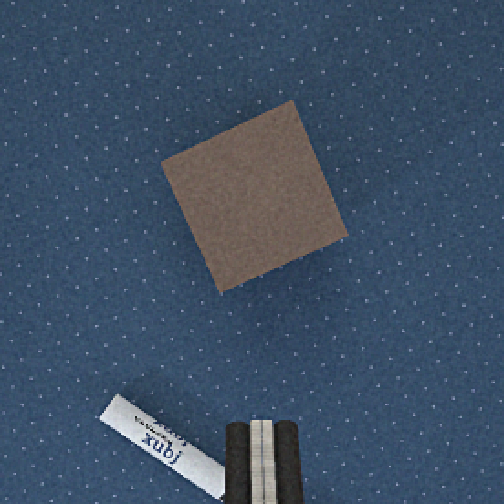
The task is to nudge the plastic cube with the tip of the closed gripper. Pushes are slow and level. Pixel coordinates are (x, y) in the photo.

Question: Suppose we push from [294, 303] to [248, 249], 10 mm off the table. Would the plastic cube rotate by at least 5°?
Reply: Yes.
